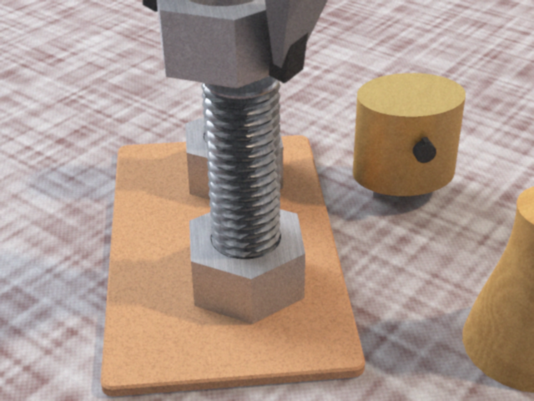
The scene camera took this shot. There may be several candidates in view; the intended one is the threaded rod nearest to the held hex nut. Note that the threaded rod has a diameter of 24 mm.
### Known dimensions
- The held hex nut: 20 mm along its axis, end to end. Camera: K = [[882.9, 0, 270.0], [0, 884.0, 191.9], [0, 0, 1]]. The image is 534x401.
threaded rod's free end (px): (241, 76)
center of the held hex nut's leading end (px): (227, 55)
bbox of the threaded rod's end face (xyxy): [205, 59, 277, 93]
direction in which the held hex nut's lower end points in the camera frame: [0.02, 0.83, 0.55]
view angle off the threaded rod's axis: 62.0°
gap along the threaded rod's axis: 7 mm
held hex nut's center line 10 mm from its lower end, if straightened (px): (226, 24)
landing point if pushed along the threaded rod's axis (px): (228, 75)
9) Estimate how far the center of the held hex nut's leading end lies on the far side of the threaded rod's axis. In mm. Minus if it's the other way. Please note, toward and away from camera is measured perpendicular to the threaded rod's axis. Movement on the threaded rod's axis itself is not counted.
0
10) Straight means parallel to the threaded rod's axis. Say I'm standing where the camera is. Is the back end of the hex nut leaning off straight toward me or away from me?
Away
